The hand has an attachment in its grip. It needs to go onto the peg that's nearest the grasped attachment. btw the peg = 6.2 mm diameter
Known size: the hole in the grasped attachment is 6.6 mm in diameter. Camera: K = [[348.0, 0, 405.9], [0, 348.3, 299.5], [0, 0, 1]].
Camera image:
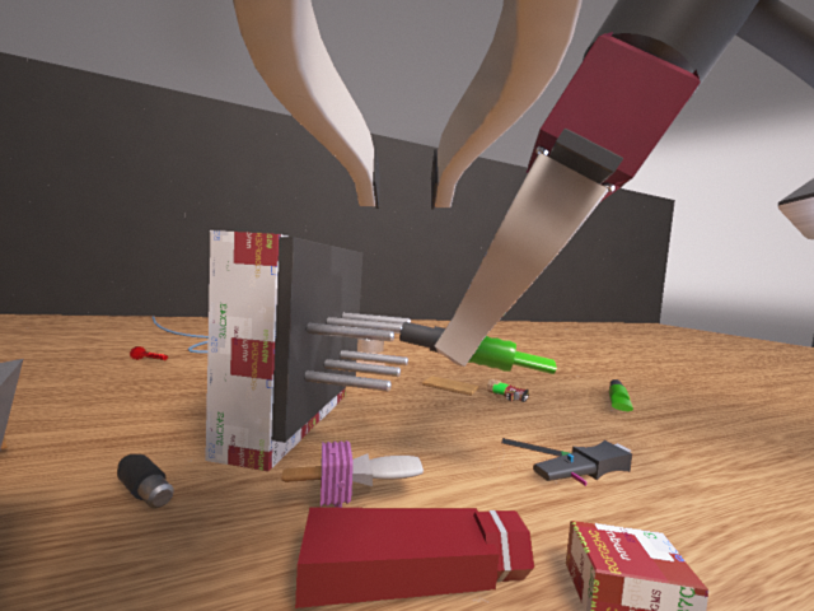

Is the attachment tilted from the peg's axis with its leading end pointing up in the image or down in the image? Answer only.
Up

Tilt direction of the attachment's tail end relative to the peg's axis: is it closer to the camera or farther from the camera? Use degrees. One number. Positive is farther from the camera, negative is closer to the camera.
-2

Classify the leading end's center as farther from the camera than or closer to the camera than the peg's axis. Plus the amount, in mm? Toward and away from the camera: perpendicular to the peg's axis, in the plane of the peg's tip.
Hard to tell from this view: somewhere between 6 mm closer and 10 mm farther. A closer look or another angle would help.
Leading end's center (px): (402, 331)
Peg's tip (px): (393, 336)
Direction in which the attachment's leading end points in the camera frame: [-0.95, -0.21, 0.22]
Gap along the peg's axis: 5 mm
